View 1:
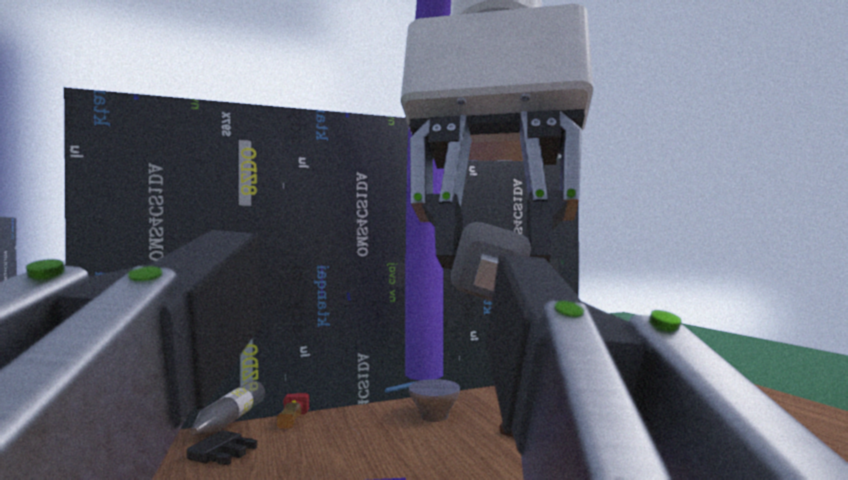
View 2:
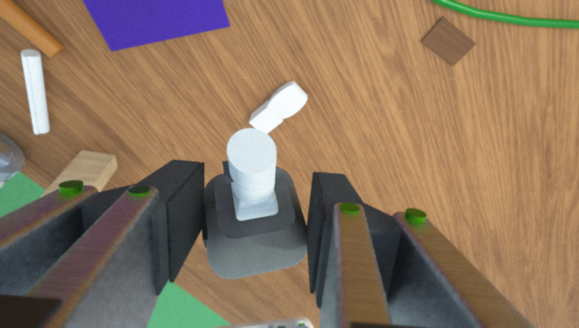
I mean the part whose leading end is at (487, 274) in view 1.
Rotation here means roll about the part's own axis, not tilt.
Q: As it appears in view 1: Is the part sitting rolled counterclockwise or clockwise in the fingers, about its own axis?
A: clockwise
